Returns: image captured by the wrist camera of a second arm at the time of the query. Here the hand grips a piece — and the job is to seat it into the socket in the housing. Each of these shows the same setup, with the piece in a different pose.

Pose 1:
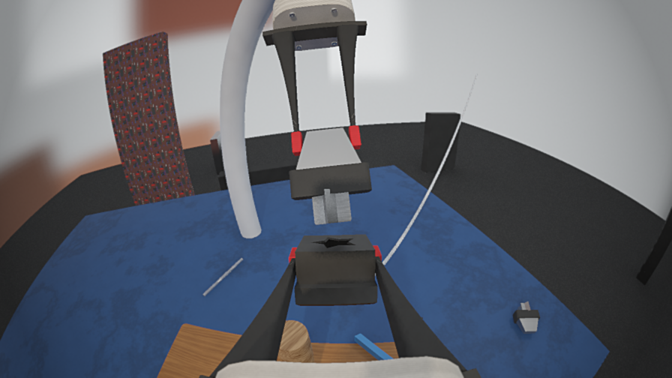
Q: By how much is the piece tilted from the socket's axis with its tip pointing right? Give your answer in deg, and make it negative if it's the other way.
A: 5
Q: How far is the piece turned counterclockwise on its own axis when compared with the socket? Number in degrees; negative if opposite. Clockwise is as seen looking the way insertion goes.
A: 0
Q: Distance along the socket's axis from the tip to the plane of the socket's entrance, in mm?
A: 11.0 mm

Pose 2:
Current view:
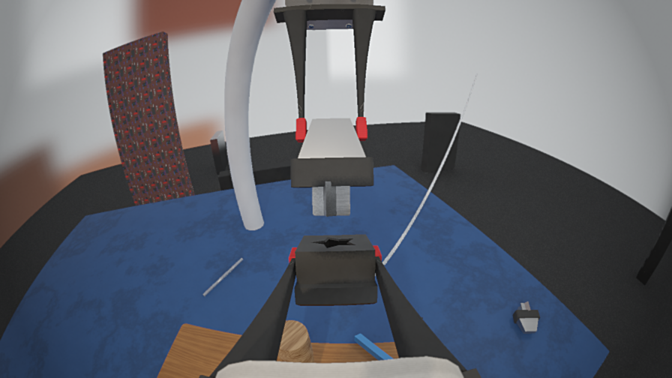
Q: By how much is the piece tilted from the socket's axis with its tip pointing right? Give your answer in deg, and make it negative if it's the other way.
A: 0
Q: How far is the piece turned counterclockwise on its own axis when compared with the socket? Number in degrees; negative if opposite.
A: 0
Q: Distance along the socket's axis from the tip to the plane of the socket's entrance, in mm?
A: 16.5 mm

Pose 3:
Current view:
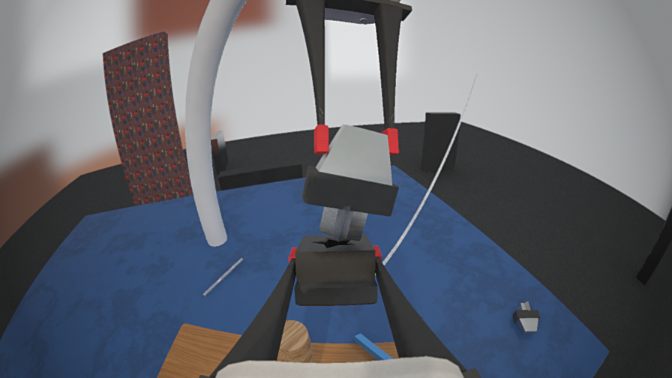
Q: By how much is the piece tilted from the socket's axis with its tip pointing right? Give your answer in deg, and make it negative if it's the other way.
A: -14
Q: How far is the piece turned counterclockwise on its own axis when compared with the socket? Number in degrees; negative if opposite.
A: 12
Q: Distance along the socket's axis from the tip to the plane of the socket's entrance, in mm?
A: 6.2 mm

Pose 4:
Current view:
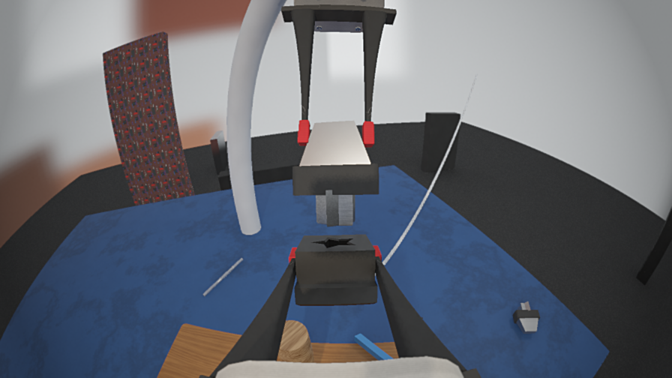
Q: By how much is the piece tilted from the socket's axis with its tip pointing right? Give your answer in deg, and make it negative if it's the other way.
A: 0
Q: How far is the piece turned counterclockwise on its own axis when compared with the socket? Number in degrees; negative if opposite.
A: -10
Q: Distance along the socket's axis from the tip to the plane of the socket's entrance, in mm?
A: 11.7 mm

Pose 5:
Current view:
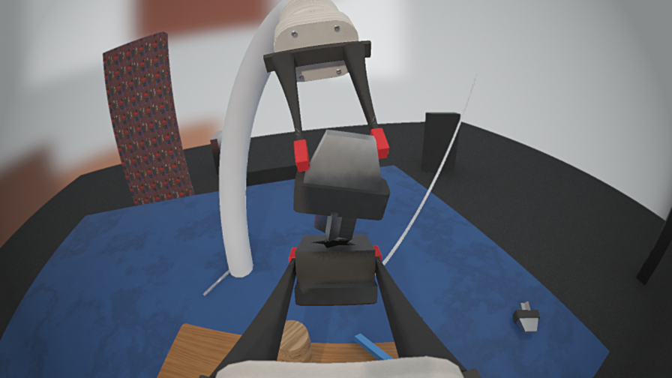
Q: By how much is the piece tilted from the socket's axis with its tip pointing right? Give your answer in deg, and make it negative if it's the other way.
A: -9
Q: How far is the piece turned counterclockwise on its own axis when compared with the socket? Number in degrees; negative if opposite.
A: 2
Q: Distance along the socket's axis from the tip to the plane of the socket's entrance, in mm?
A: 7.3 mm

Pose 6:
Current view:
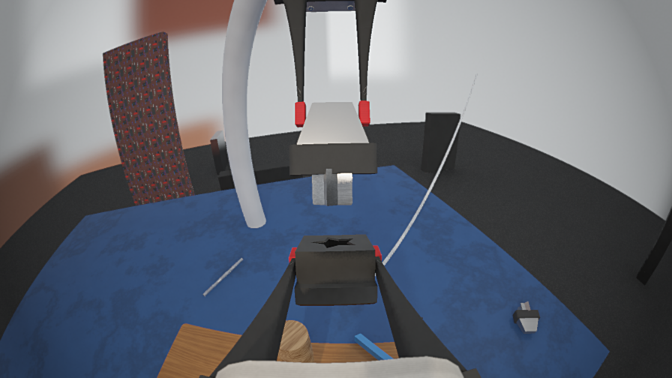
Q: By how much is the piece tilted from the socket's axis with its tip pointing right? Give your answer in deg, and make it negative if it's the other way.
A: 0
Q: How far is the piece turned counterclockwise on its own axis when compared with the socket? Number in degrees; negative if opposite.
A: 0
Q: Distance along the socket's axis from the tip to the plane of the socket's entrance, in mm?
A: 24.4 mm

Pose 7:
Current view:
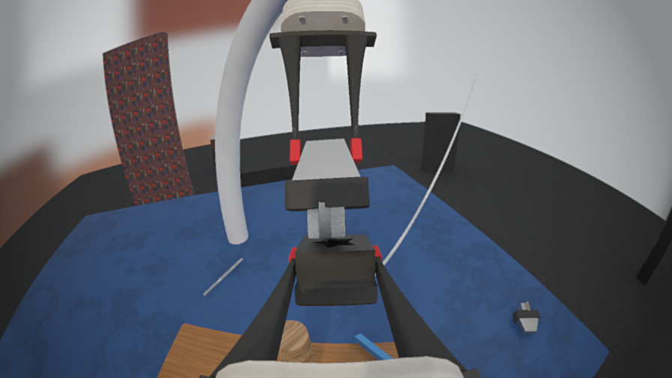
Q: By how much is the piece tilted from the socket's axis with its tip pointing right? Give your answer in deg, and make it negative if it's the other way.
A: 1
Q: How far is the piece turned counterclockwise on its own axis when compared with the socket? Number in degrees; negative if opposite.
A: -4
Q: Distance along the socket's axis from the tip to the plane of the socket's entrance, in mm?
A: 2.7 mm

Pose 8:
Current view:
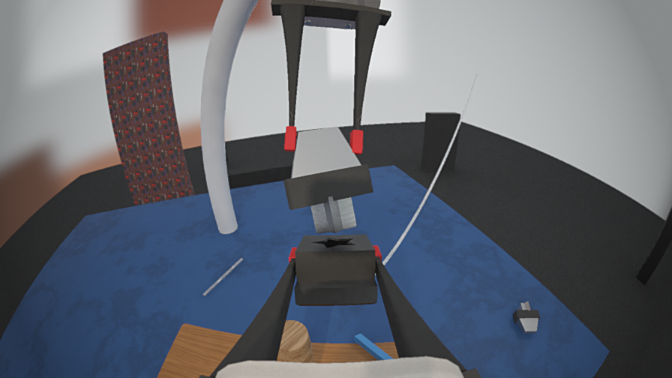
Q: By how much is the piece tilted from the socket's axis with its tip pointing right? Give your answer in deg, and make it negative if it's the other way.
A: 10
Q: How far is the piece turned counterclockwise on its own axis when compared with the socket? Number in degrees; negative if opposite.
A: 14
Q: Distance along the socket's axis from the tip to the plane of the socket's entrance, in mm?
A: 8.1 mm
